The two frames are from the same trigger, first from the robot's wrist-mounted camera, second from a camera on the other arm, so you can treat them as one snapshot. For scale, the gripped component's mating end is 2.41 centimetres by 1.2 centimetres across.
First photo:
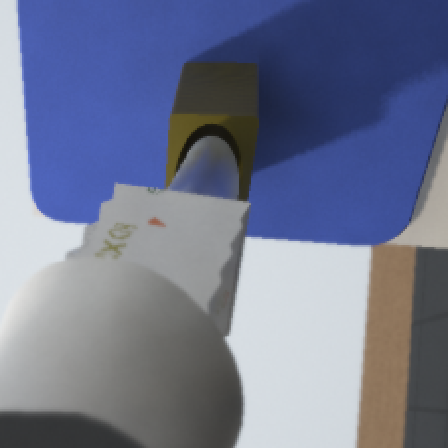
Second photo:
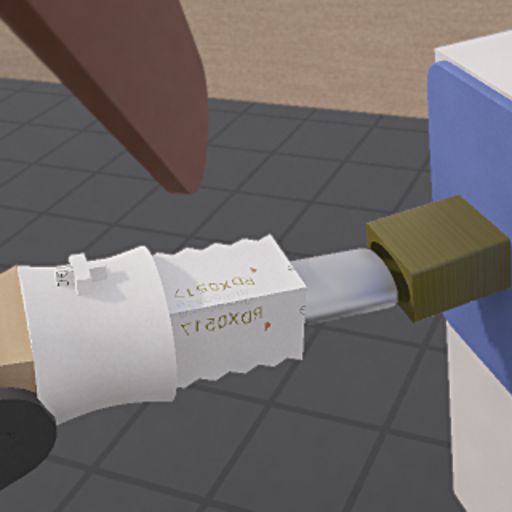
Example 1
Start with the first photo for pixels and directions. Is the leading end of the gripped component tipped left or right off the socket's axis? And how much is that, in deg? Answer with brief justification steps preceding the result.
Leading end at x=208, y=189
50 mm back along its center line: x=135, y=341
If it were straight, that would be at x=190, y=355
The difference has a component of 55.7 px left
At about 6.99 px/mm, that's 55.7 / 6.99 = 8.0 mm
Its back end leans asin(8.0 / 50) = 9° that way, so its leading end points right
Answer: Right, 9°
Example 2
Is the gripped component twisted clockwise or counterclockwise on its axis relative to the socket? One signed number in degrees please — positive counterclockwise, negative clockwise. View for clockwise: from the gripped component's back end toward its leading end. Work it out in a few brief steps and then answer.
Across its leading end, its midline runs from x=180, y=185 to x=237, y=194
Matched to the socket, that would run from x=180, y=185 to x=237, y=193
So it's rolled about 1° clockwise
Answer: -1
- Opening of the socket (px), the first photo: x=206, y=182
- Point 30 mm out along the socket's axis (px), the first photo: x=197, y=264
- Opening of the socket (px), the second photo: x=389, y=271
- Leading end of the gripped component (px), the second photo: x=379, y=276
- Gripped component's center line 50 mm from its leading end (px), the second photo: x=199, y=312
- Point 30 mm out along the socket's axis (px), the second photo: x=286, y=306
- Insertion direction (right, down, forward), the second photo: [0.90, -0.24, 0.36]
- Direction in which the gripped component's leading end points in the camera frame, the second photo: [0.89, -0.10, 0.44]
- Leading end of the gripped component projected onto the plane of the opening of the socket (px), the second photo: x=389, y=272
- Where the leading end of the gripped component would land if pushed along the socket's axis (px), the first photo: x=209, y=182
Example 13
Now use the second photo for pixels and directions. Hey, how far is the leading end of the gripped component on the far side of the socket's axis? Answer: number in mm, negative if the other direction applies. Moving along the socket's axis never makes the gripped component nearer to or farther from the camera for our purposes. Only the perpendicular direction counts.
0.3
